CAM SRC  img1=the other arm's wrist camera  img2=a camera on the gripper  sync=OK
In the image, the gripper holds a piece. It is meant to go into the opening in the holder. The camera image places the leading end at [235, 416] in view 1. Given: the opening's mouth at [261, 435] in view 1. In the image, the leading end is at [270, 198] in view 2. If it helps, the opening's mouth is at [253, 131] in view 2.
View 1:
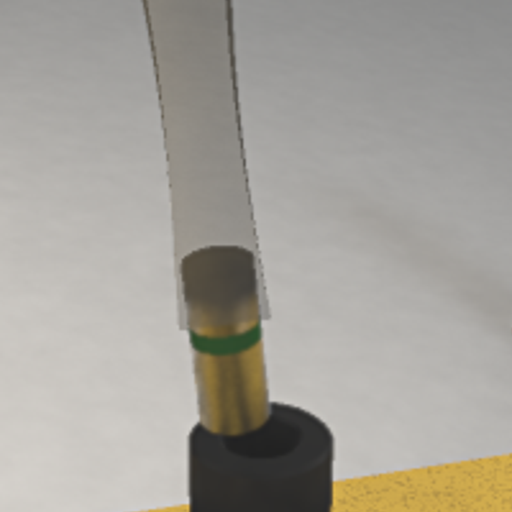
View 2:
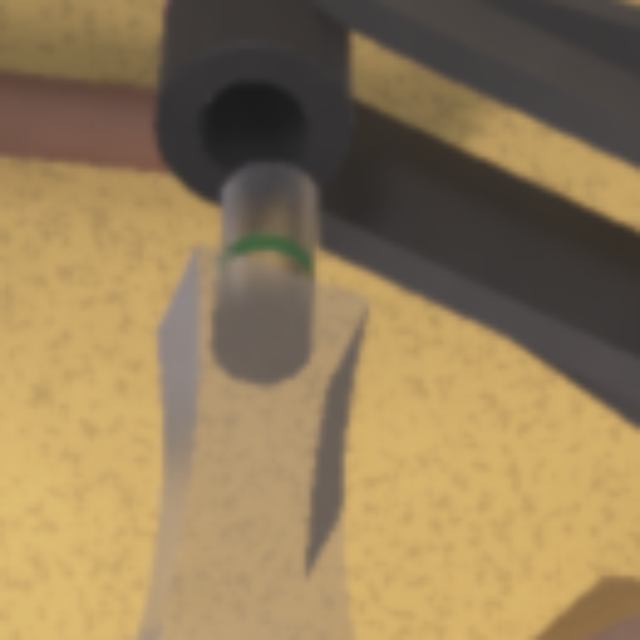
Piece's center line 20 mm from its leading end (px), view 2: [257, 399]
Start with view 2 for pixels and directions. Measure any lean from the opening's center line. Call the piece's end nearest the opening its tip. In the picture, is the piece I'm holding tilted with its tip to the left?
No
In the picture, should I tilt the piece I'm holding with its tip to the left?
Yes
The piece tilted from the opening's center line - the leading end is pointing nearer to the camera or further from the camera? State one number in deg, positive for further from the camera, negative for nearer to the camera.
-6
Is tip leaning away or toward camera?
toward
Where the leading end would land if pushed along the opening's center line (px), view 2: [271, 171]
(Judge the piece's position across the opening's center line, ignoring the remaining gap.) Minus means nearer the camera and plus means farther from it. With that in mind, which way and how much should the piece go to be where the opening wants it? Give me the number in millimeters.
-3.0 mm
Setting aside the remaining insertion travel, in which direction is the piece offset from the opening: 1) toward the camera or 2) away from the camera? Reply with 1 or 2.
2
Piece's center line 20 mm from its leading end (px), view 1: [210, 206]
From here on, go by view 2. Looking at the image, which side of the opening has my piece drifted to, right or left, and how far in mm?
Right, 1.2 mm
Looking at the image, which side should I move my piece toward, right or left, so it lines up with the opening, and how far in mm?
Left, 1.2 mm
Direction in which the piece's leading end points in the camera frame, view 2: [0.03, -0.59, 0.81]
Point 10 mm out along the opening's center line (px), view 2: [251, 211]
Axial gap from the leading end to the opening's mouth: 3.3 mm
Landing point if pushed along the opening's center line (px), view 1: [235, 449]
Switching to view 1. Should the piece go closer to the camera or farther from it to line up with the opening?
Farther
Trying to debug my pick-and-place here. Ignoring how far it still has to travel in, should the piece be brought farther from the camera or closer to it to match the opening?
Farther
